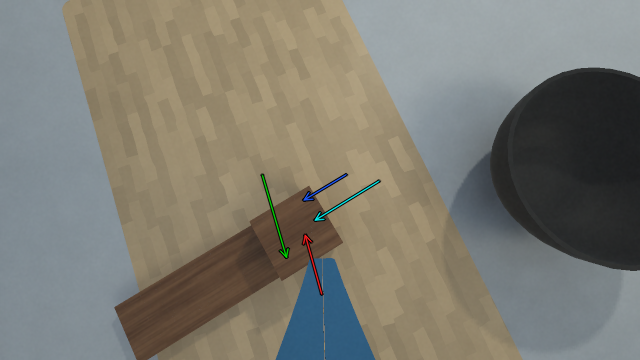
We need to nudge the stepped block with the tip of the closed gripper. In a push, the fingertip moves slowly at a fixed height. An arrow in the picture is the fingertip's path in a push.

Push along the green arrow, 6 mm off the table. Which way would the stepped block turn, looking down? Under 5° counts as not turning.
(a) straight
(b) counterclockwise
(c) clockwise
c
